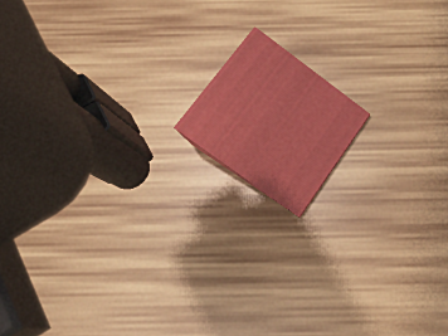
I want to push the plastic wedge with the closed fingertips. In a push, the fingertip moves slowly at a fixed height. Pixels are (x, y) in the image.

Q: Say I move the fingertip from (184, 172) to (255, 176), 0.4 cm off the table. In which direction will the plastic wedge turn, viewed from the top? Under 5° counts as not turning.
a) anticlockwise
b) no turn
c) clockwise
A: a

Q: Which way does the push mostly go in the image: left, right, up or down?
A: right
